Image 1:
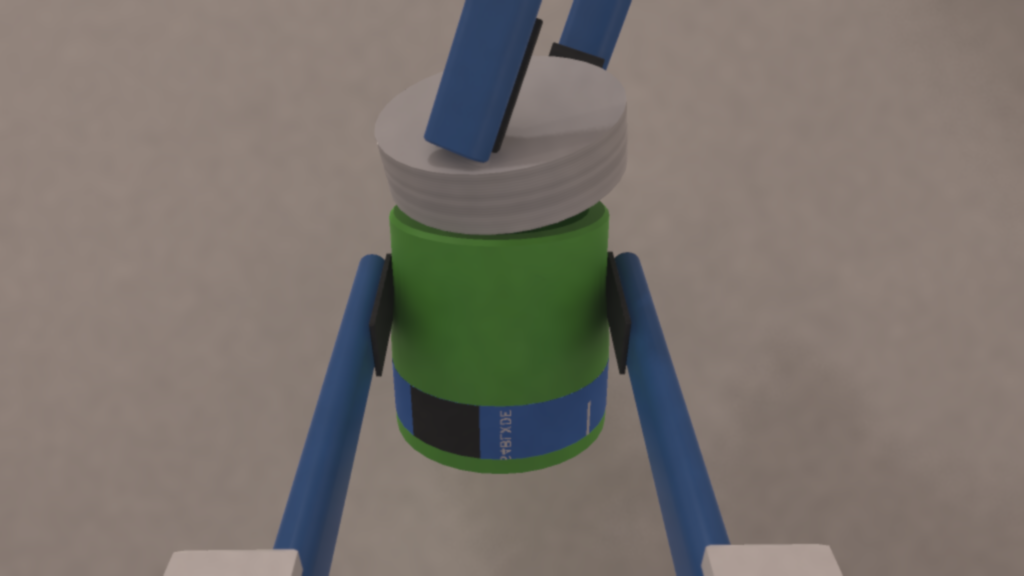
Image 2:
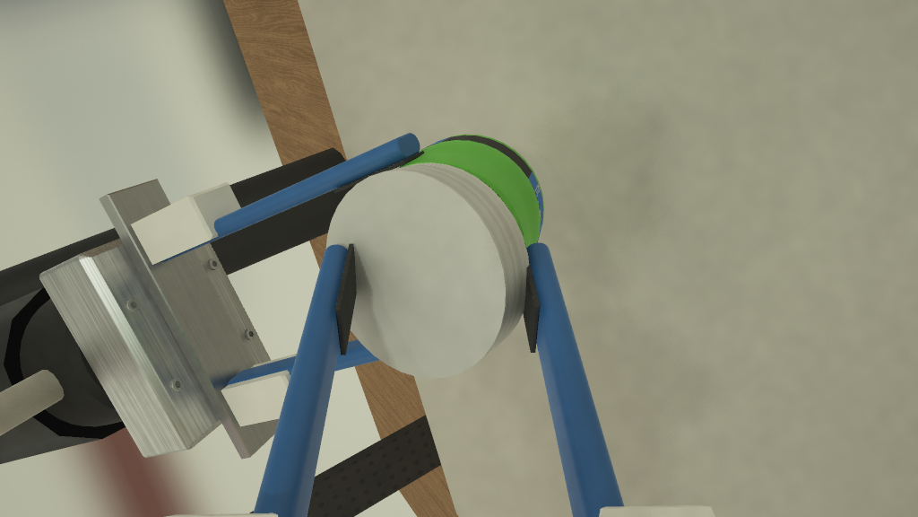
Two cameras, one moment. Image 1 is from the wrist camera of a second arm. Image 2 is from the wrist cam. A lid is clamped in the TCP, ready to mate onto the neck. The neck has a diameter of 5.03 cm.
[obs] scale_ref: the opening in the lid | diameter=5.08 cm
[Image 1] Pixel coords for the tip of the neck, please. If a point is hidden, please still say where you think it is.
(499, 206)

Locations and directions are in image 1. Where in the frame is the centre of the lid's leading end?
(507, 164)

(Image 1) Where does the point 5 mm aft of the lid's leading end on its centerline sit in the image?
(504, 145)

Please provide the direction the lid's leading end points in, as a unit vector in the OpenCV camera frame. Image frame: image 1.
[0.13, 0.76, 0.64]

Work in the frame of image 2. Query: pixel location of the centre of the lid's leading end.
(438, 263)

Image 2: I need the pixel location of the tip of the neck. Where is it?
(436, 250)

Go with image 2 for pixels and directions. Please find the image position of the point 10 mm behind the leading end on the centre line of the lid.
(417, 273)

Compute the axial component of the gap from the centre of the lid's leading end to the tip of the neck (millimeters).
9 mm

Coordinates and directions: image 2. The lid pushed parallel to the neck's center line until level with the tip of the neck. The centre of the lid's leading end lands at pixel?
(445, 253)

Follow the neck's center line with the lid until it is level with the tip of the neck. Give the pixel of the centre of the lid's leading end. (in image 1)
(507, 204)

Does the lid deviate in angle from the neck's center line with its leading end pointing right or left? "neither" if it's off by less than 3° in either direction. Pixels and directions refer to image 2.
right

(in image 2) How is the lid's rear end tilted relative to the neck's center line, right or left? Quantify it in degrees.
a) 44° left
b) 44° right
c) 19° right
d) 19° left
d

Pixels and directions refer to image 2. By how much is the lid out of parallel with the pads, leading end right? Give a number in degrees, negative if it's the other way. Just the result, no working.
32

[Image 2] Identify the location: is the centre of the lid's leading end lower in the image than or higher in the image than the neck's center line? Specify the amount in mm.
lower, 1 mm

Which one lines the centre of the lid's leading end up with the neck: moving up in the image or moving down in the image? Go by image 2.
up

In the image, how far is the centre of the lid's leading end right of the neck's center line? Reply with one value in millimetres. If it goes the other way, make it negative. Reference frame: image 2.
3

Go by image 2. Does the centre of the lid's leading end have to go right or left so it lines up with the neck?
left
